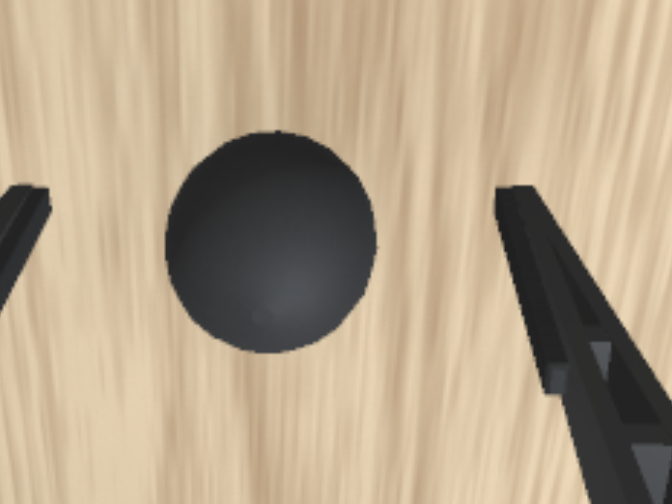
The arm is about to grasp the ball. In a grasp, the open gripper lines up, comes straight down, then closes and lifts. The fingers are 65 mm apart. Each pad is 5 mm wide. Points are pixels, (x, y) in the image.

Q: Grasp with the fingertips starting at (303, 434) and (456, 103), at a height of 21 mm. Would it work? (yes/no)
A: no
